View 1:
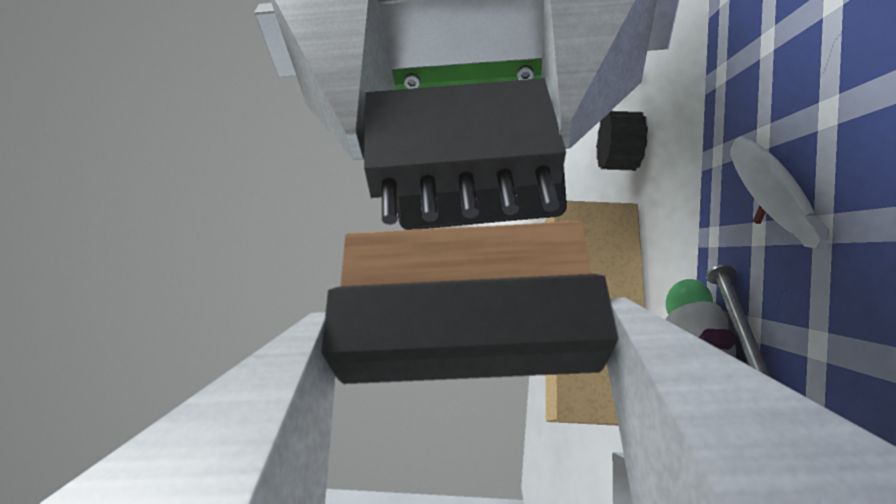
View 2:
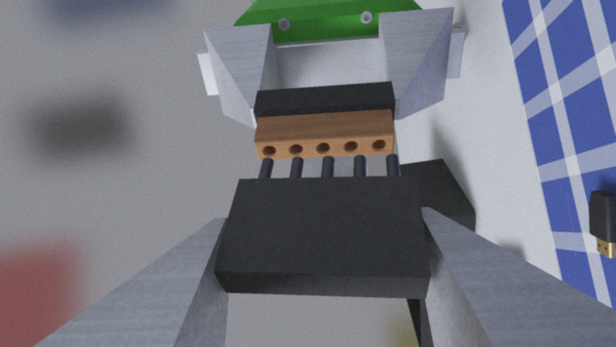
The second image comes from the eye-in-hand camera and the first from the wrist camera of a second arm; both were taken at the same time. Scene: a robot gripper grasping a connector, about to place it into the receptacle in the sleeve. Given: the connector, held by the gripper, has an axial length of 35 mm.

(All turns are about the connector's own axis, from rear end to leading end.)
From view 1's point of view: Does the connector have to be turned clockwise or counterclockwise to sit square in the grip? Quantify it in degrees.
counterclockwise, 4°

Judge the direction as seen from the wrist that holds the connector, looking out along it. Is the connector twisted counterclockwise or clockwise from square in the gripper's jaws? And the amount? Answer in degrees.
counterclockwise, 4°
